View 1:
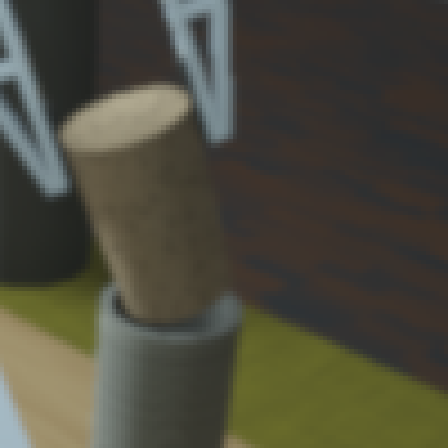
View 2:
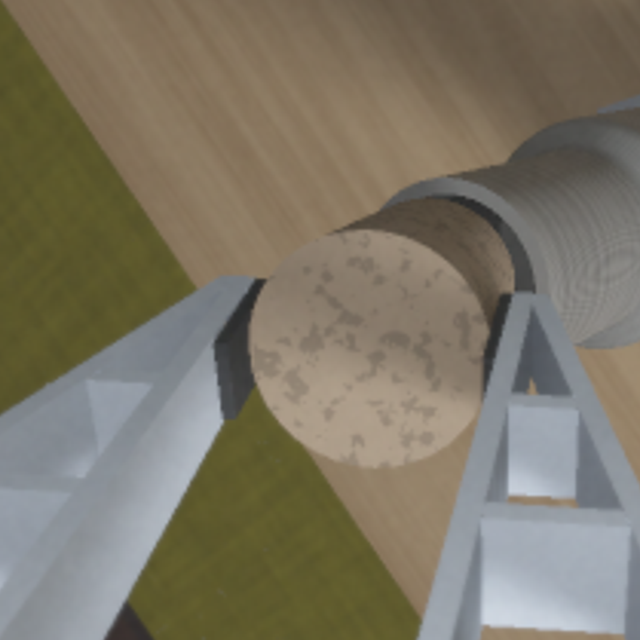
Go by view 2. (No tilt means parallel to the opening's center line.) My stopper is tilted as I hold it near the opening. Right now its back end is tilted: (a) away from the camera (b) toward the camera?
b
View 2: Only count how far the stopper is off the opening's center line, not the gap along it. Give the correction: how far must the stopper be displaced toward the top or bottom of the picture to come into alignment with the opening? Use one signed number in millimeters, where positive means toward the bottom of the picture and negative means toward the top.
+1.6 mm
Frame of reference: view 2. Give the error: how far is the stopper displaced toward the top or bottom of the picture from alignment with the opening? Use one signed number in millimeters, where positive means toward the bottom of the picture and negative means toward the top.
-1.6 mm
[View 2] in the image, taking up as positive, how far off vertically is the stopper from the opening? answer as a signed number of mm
+1.6 mm
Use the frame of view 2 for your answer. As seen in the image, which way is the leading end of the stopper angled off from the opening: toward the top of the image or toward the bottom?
top
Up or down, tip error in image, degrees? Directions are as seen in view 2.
Up 7°
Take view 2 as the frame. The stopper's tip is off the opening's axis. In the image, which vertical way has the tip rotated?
Up
